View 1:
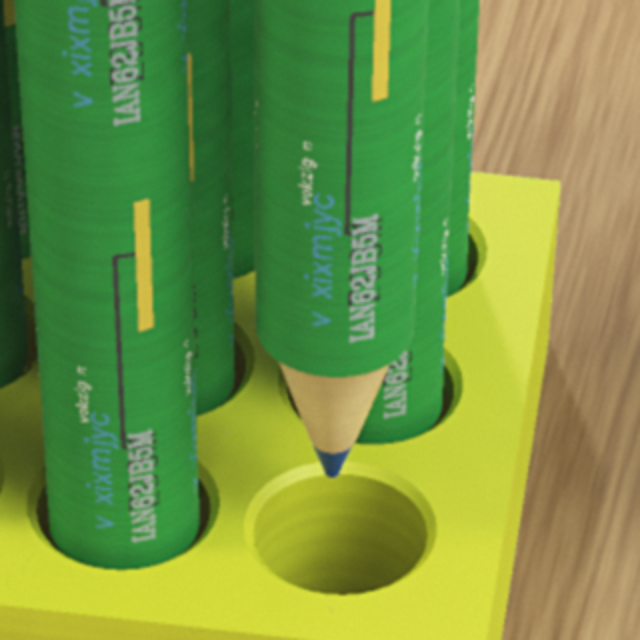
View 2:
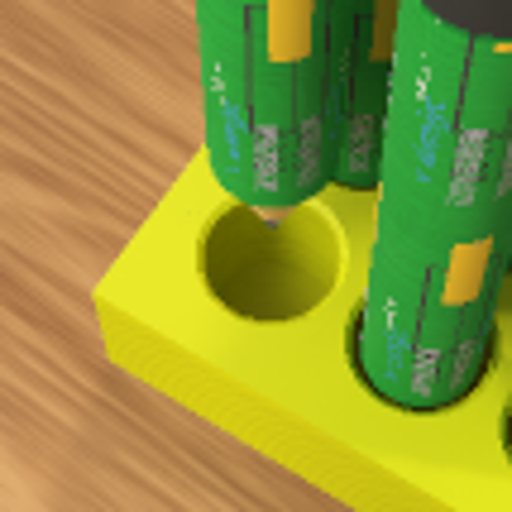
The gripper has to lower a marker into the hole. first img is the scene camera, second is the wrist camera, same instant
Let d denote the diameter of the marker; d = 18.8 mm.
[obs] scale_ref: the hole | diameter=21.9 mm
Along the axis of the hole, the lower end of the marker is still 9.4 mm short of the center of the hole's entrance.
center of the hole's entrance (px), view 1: (340,527)
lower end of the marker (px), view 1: (331,472)
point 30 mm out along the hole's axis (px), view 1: (343,344)
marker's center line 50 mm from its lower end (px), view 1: (339,145)
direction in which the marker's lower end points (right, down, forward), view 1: [-0.04, 0.67, 0.74]
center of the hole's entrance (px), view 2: (272,254)
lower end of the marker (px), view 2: (274,221)
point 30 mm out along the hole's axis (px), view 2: (271,165)
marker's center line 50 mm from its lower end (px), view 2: (273,51)
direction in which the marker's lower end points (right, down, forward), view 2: [-0.05, 0.49, 0.87]
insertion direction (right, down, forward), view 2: [-0.05, 0.49, 0.87]
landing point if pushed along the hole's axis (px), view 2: (274,247)
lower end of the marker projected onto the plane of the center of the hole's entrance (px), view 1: (331,527)
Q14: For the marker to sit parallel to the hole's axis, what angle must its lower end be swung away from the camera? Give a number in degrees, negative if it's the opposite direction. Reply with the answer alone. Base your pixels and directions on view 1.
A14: 0
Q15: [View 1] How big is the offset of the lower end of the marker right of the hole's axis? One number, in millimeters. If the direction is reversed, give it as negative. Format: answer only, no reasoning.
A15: -1.2
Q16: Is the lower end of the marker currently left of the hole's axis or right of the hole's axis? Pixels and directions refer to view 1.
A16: left
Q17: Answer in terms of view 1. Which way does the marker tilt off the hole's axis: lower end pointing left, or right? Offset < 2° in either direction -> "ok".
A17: ok
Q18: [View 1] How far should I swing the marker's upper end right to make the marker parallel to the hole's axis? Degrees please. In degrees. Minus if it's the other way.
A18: 0
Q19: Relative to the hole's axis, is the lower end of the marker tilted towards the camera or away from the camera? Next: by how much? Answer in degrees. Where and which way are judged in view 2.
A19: 0°
